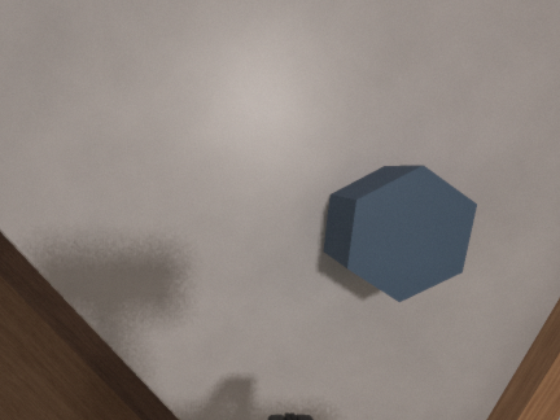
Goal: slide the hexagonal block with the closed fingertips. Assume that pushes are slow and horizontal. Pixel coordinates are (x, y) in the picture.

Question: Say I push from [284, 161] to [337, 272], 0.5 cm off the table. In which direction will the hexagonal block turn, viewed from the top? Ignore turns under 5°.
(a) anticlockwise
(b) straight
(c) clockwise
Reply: a

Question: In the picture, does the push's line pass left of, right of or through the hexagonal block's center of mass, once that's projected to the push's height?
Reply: Left of it

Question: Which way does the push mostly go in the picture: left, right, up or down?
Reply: down
